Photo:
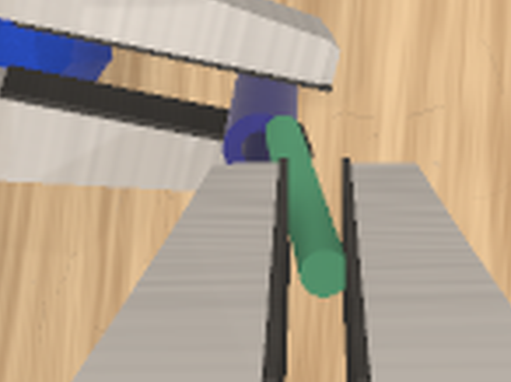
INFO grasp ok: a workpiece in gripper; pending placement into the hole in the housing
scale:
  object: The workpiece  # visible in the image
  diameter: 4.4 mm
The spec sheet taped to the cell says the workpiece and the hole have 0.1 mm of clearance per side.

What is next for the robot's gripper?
Swing the workpiece's tail end 5° left and 4° away from the camera, pivoting on its tip. Shift the workpiece 2.6 mm left and 2.6 mm away from the camera. Then push it straight in.
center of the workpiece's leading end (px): [282, 132]
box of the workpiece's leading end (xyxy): [265, 115, 300, 149]
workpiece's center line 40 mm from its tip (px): [316, 244]
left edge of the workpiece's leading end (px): [265, 131]
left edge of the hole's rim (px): [241, 147]
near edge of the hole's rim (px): [261, 131]
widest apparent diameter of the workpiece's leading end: 36 px
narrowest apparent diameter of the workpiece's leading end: 34 px
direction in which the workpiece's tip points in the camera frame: [-0.10, -0.23, 0.97]
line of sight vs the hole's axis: 19°
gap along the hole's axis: 0.4 mm
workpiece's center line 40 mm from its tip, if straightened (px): [274, 270]
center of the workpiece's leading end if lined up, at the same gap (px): [259, 150]
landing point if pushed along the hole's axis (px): [282, 131]
